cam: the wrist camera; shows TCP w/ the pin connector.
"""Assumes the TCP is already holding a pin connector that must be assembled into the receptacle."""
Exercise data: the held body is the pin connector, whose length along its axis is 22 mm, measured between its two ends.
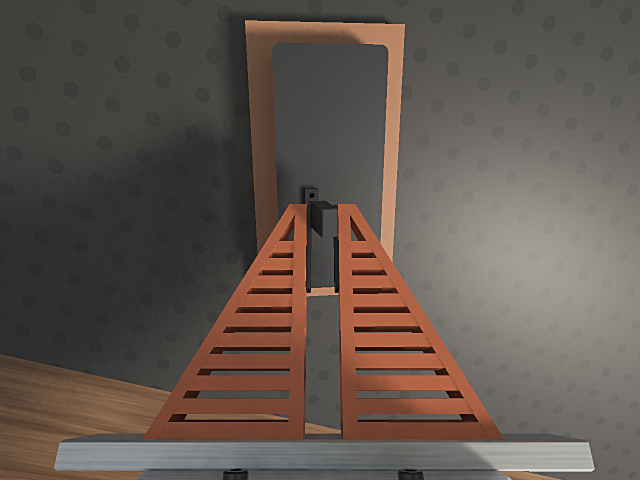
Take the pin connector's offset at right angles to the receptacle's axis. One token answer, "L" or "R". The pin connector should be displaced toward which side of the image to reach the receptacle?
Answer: R

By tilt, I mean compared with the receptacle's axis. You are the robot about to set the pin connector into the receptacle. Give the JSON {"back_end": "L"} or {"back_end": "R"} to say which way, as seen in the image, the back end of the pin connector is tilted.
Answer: {"back_end": "R"}
